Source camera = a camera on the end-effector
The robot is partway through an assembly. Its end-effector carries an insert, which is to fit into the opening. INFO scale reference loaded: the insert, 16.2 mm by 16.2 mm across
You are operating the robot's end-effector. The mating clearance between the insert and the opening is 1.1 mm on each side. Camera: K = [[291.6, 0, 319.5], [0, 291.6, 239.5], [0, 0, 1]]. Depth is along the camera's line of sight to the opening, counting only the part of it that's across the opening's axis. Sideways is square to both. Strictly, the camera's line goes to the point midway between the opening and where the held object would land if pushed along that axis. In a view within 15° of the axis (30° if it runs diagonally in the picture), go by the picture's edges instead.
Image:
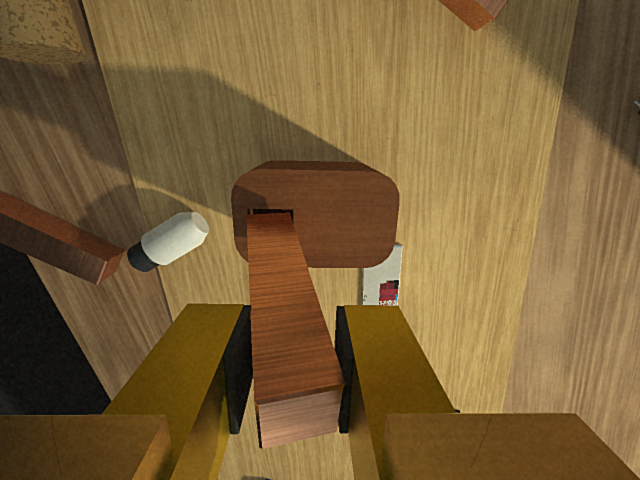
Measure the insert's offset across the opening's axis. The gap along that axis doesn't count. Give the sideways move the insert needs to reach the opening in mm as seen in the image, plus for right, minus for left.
+1 mm

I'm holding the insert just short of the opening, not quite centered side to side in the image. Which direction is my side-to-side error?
Leftward.

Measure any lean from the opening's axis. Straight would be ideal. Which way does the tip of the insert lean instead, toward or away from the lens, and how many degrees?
Toward the lens, 6°

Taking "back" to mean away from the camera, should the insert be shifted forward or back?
back

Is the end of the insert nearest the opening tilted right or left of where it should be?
left
